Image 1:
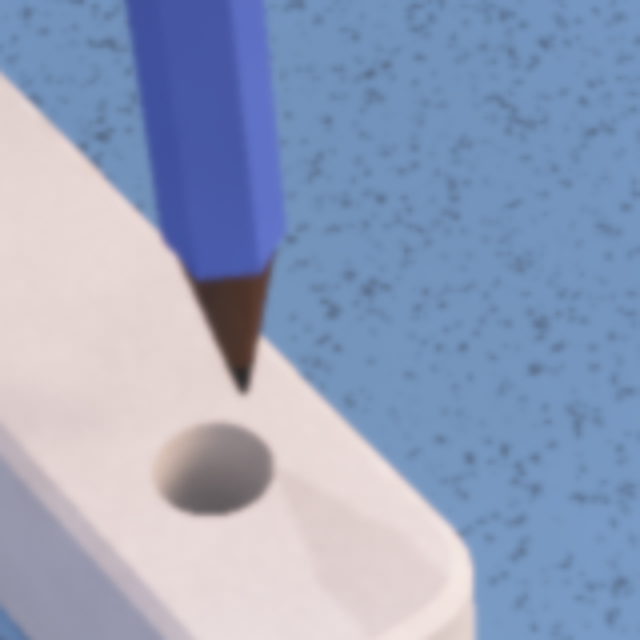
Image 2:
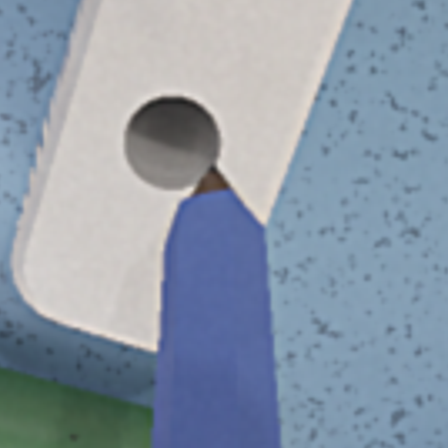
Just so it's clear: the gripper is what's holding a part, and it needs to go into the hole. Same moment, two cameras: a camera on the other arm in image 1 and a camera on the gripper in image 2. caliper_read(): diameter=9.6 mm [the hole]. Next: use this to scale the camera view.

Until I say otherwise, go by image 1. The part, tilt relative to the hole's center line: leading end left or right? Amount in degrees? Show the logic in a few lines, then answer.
Leading end at [243, 390]
30 mm back along its center line: [204, 80]
If it were straight, that would be at [204, 80]
The difference has a component of 0.0 px left
At about 14.99 px/mm, that's 0.0 / 14.99 = 0.0 mm
Its tail end leans asin(0.0 / 30) = 0° that way
=> 0°
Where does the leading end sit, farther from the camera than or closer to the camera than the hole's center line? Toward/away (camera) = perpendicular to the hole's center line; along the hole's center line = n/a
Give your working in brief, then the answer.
Image 1: leading end at [243, 390], hole at [213, 468]
Image 2: leading end at [213, 169], hole at [172, 143]
Let g be the gap along the axis, d the offset away from image 1's camera, and s the offset to the right in image 1
s ≈ 3.1 mm
In image 1 it looks 5.5 mm out along the axis: 0.66 g + 0.75 d - 0.01 s = 5.5
In image 2 it looks 2.2 mm out along the axis: 0.34 g - 0.67 d + 0.66 s = 2.2
Solving: g = 5.5 mm, d = 2.6 mm
=> farther
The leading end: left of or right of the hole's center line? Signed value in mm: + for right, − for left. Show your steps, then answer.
Leading end at [243, 390], hole at [213, 468]
Gap along the axis ≈ 5.5 mm
Pushed straight in, it lands at [249, 439]
Its miss has a component of 40.0 px right
Scale that way ≈ 12.86 px/mm
Offset = 40.0 / 12.86 = 3.1 mm
=> 3.1
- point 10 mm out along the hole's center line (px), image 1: [200, 379]
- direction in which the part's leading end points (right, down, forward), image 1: [0.01, 0.51, 0.86]
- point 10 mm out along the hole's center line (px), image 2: [170, 181]
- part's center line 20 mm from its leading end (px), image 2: [214, 254]
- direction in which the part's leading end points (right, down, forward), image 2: [0.02, -0.55, 0.84]
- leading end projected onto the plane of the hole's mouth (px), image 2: [213, 149]
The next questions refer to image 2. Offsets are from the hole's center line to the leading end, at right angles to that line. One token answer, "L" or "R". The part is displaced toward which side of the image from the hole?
R
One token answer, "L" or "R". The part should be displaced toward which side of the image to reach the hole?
L
